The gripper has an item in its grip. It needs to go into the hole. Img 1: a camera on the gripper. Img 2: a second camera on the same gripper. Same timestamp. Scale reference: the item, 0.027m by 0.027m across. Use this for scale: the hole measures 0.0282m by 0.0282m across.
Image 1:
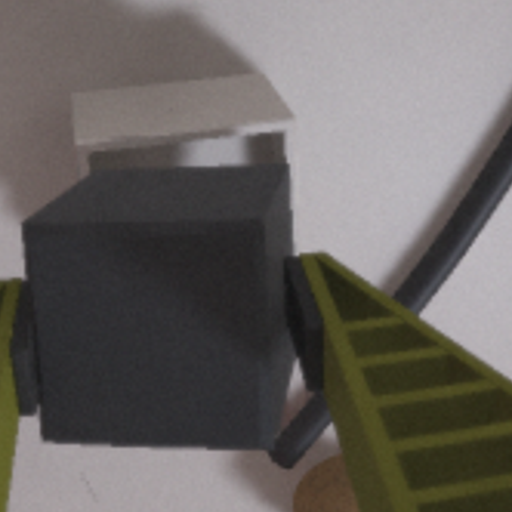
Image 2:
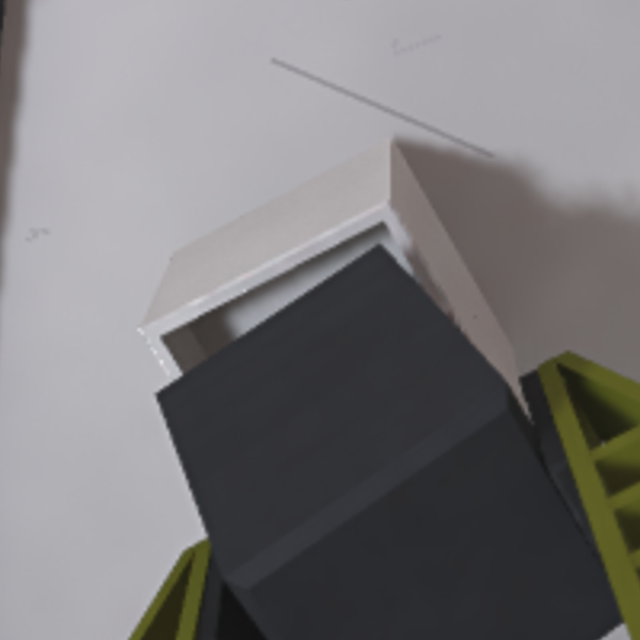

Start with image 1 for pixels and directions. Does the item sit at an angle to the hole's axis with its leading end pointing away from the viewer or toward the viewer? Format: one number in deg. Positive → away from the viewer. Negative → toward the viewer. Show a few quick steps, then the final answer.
Leading end at (198, 259)
30 mm back along its center line: (152, 331)
If it were straight, that would be at (232, 371)
The difference has a component of 52.5 px toward the viewer
At about 7.41 px/mm, that's 52.5 / 7.41 = 7.1 mm
Its back end leans asin(7.1 / 30) = 14° that way, so its leading end points away from the viewer
=> 14
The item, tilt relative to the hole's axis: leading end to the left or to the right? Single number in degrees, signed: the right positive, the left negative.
14
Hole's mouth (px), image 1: (193, 232)
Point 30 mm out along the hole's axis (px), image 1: (224, 333)
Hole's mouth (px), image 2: (333, 386)
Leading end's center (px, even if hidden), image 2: (328, 409)
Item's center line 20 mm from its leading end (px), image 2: (392, 513)
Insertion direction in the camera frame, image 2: [0.07, -0.23, 0.97]
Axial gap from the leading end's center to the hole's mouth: 7.3 mm
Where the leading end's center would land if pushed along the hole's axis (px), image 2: (332, 378)
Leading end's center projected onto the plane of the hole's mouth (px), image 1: (192, 238)
